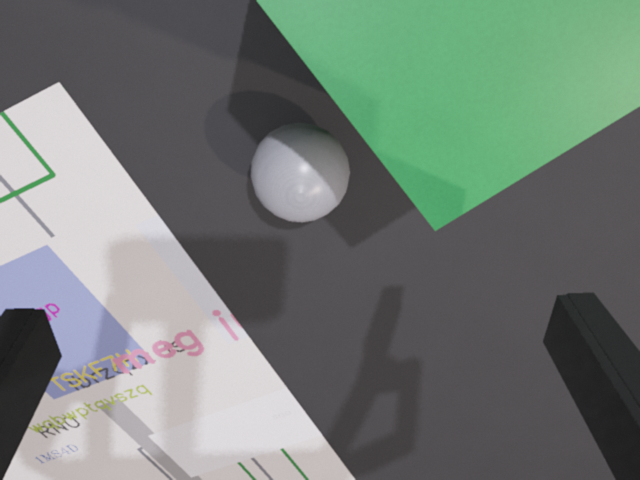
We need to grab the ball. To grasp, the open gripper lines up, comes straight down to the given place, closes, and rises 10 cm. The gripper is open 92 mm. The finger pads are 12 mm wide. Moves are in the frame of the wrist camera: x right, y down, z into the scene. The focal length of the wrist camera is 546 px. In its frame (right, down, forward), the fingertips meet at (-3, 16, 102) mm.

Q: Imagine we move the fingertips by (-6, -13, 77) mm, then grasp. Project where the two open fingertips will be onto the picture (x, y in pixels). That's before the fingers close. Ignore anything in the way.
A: (153, 251) and (433, 244)

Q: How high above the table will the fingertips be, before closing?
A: 16 mm

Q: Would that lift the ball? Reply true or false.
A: false
